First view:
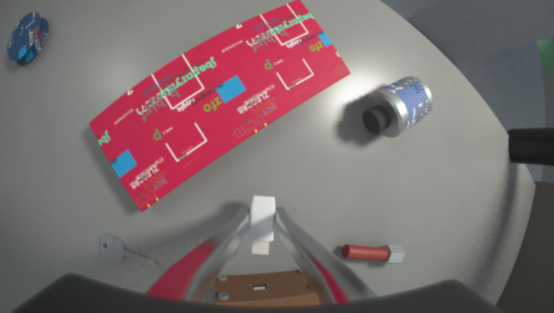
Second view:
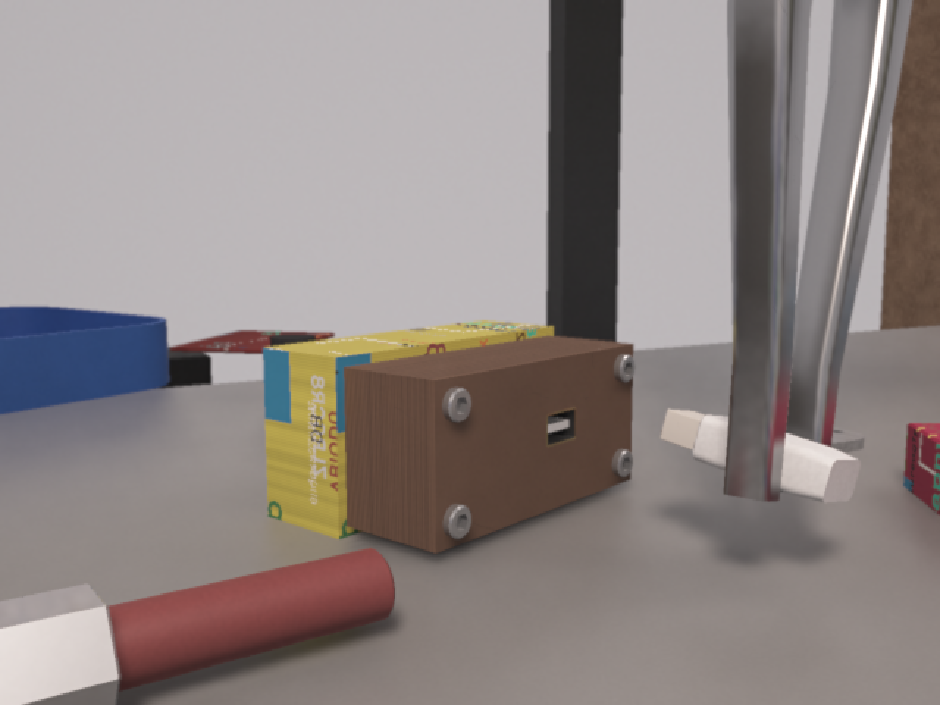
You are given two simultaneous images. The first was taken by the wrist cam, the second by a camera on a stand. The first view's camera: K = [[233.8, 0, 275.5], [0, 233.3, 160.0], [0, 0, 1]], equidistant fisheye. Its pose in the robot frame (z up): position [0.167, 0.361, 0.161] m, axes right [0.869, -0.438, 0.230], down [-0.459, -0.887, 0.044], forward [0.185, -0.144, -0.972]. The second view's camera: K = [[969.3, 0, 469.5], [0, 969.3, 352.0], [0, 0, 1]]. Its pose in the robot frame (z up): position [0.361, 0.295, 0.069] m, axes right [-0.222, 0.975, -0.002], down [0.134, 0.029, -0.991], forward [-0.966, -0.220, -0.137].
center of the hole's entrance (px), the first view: (259, 286)
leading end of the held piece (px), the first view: (259, 252)
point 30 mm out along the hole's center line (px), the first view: (259, 249)
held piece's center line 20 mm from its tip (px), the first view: (261, 222)
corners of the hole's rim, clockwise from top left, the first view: (250, 284), (265, 283), (267, 288), (252, 290)
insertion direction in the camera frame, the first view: [-0.02, 1.00, 0.04]
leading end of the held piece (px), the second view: (676, 424)
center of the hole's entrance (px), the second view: (561, 426)
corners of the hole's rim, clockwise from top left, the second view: (547, 415), (575, 408), (574, 437), (547, 445)
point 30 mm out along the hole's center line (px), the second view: (678, 446)
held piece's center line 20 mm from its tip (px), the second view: (761, 453)
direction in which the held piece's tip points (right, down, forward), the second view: [-0.69, -0.23, 0.68]
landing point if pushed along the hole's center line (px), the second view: (562, 407)
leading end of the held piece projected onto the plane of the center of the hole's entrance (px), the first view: (259, 290)
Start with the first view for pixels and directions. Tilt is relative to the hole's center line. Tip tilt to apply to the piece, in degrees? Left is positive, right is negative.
-3.1°
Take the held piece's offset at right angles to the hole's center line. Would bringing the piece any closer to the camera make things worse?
Yes
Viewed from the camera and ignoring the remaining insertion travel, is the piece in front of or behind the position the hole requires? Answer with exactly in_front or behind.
in_front
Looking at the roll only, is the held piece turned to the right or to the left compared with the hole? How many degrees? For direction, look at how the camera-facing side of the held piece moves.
10.3° left
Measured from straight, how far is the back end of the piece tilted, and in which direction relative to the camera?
8.7°, away from the camera
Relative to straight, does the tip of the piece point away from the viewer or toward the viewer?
toward
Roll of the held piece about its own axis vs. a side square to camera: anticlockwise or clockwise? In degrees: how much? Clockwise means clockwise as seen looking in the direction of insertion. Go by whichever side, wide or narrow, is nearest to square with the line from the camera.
Hard to tell from this view: somewhere between 12.0° clockwise and 17.0° anticlockwise. I'd look again from closer, or from another side.
